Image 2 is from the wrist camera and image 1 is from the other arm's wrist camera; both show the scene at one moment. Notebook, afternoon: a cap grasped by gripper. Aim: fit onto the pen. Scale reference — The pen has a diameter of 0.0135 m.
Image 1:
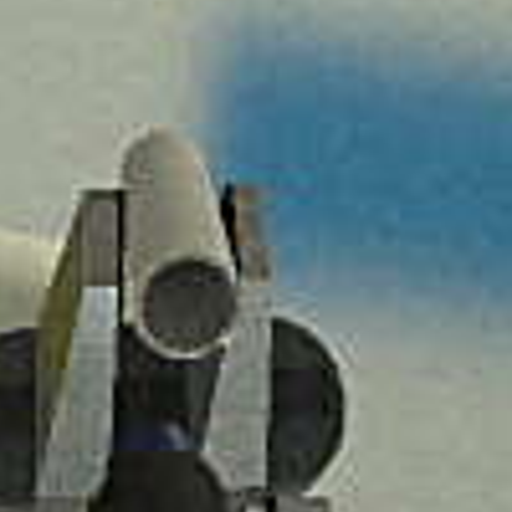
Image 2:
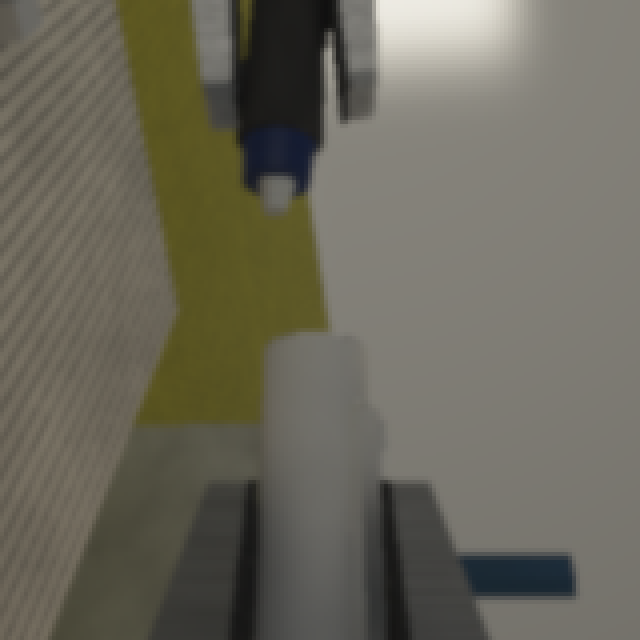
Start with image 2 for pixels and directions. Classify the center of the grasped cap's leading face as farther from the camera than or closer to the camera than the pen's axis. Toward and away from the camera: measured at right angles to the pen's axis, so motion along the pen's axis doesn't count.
Farther

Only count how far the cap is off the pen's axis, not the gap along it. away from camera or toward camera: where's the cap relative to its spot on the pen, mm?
away from camera, 7.4 mm

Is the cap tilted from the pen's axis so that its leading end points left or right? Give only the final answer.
Left
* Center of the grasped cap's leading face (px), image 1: (187, 305)
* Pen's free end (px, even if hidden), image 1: (148, 442)
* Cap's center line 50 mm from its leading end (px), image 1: (163, 174)
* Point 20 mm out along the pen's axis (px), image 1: (135, 358)
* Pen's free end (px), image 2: (274, 211)
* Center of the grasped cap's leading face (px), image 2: (315, 348)
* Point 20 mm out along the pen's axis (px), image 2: (265, 330)
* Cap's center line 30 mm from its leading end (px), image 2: (315, 571)
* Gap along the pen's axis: 20.0 mm
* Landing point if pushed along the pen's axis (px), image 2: (320, 231)
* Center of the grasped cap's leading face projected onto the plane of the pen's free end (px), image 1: (207, 382)

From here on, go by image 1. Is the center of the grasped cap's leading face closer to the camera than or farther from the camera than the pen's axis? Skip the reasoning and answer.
Closer

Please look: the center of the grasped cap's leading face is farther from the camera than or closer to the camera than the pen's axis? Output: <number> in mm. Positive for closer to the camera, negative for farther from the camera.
6.0
